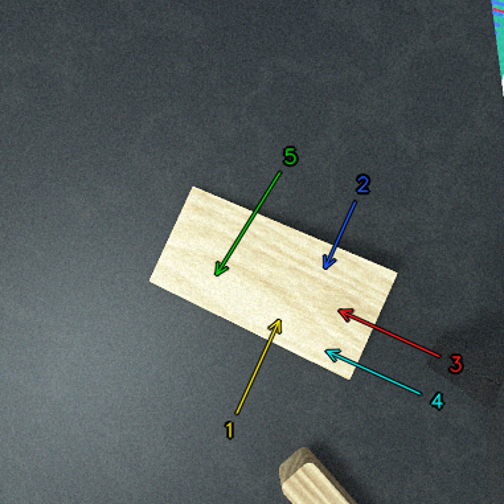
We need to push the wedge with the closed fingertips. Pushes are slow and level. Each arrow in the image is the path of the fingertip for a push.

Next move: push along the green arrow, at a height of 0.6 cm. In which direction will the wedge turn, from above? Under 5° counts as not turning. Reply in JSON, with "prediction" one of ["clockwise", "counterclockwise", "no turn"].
{"prediction": "counterclockwise"}
